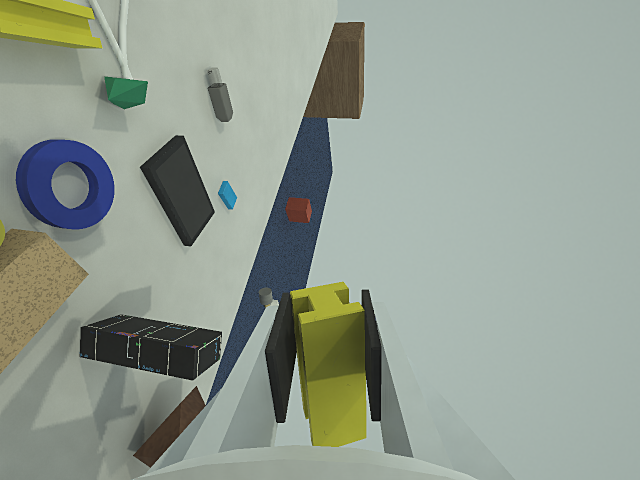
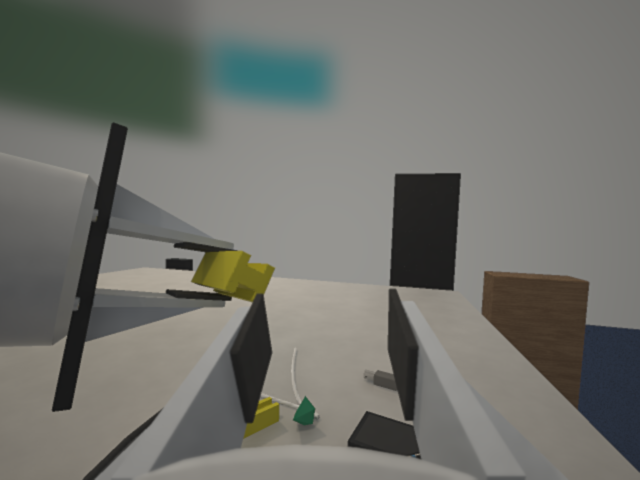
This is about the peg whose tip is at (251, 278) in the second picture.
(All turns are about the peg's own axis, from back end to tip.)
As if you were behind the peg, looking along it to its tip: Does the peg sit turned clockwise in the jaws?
No
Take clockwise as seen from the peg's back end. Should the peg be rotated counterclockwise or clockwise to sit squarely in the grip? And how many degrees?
Clockwise, 17 degrees
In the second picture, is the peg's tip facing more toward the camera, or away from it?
Toward
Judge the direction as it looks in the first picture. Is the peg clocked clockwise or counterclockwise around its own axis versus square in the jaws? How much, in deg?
Counterclockwise, 17 degrees
